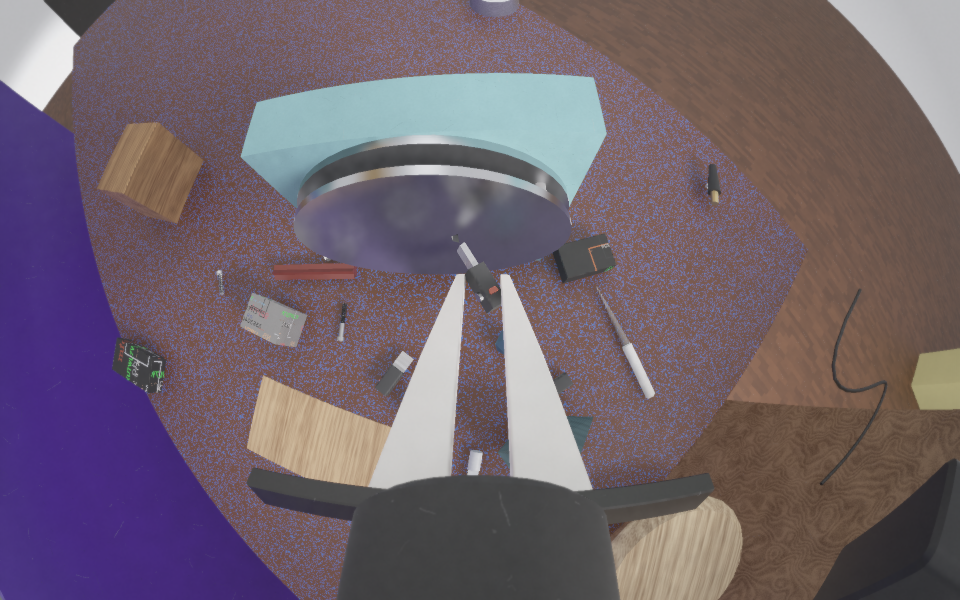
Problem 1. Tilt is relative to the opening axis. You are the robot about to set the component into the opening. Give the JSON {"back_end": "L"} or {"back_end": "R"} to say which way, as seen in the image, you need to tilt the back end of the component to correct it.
{"back_end": "L"}
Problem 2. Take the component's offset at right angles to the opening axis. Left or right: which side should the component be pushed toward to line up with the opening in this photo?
left
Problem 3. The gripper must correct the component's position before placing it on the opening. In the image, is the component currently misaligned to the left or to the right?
To the right
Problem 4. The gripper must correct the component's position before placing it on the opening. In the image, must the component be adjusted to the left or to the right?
To the left
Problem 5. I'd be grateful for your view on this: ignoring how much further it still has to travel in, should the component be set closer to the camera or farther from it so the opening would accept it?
farther
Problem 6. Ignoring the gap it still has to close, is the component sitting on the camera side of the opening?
Yes
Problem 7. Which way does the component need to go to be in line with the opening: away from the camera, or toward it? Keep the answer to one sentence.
It needs to go away from the camera.
